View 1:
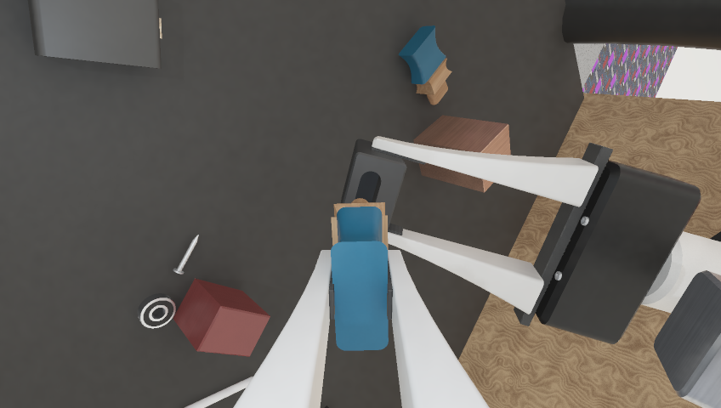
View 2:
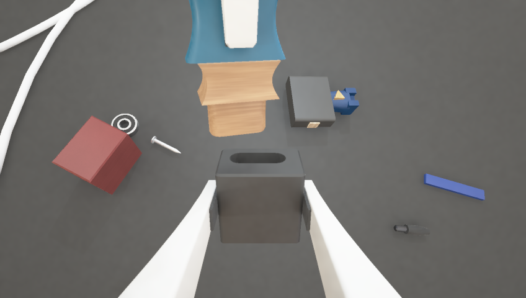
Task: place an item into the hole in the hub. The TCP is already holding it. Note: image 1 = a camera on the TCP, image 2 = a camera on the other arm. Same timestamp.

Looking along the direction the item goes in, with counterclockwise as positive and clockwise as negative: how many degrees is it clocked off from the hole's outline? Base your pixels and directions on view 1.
16.3°
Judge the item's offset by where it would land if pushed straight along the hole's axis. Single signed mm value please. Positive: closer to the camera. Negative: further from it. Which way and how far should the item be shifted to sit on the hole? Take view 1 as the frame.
9.2
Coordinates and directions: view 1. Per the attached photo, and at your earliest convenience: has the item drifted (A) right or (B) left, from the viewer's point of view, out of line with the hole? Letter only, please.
B
